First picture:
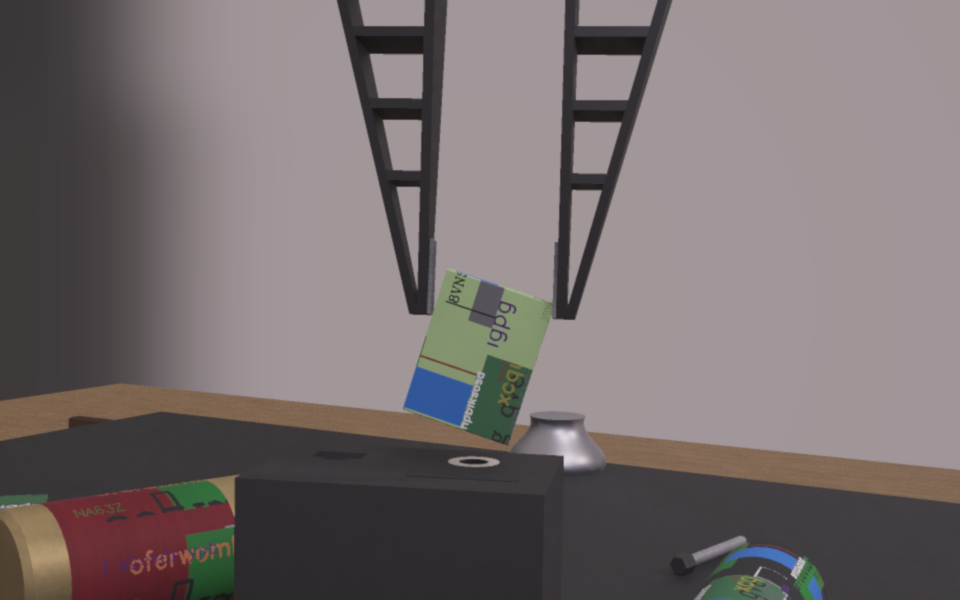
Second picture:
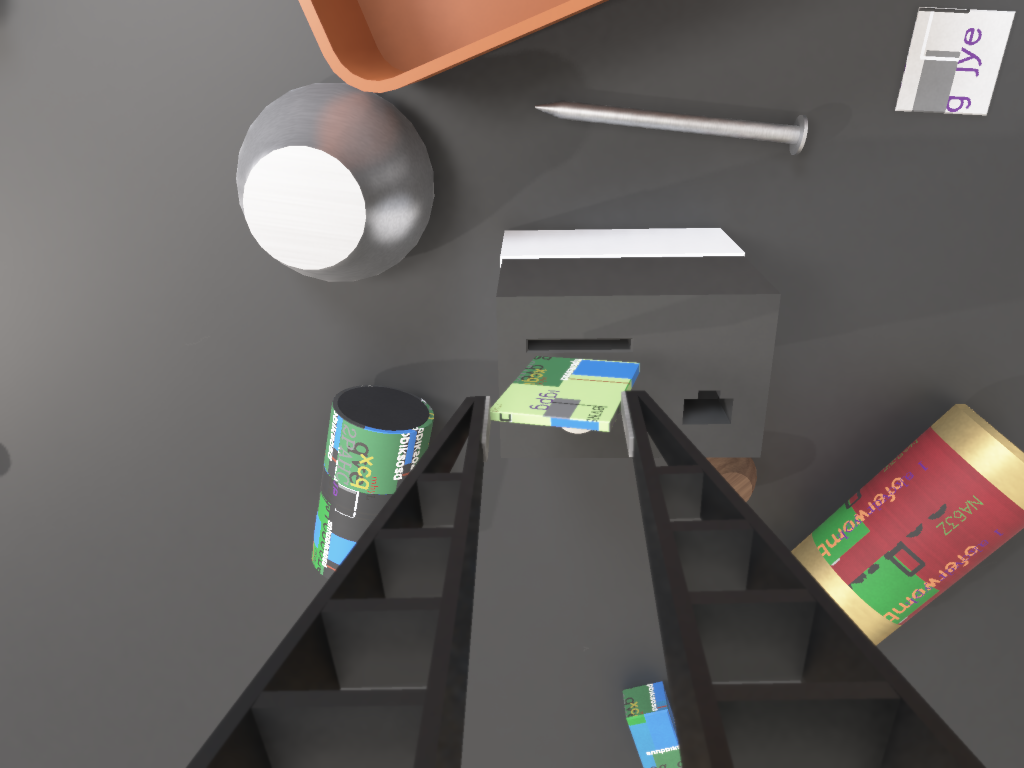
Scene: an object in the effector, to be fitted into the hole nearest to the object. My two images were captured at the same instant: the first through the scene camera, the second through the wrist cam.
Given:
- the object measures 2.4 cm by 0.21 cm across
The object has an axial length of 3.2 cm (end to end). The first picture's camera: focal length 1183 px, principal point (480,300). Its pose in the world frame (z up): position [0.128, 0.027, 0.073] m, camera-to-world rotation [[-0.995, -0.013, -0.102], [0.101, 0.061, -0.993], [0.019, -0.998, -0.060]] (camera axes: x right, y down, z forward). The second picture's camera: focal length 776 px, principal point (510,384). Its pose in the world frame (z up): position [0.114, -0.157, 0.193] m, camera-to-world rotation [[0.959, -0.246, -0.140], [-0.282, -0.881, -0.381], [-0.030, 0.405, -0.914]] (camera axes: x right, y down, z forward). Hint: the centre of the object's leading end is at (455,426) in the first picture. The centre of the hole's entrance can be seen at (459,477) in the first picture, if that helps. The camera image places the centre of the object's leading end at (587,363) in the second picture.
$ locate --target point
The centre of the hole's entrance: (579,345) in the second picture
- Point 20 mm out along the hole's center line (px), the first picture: (461,385)
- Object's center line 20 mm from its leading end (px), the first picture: (483,339)
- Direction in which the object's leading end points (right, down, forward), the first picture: [-0.30, 0.94, 0.13]
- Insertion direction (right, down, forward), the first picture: [-0.02, 1.00, 0.06]
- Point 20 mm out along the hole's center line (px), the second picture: (584,378)
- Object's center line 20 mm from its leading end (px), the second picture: (564,397)
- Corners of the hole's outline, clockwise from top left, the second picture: (528,340), (631,339), (630,350), (528,351)
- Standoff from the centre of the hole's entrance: 11.0 mm
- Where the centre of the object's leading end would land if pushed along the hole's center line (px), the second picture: (584,346)
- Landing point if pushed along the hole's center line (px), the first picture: (454,477)

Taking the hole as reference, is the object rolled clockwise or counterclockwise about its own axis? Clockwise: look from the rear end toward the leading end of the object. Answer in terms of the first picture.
Counterclockwise

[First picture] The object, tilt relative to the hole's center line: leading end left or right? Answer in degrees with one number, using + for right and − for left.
-16

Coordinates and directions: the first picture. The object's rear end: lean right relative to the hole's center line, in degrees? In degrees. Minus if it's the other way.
16

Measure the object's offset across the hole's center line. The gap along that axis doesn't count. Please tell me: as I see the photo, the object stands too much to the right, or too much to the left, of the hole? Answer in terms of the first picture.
Too much to the left

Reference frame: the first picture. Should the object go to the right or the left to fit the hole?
It should go to the right.

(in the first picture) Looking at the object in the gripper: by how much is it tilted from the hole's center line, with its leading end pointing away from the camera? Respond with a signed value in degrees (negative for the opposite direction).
4

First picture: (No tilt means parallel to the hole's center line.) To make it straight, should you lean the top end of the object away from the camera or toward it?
away
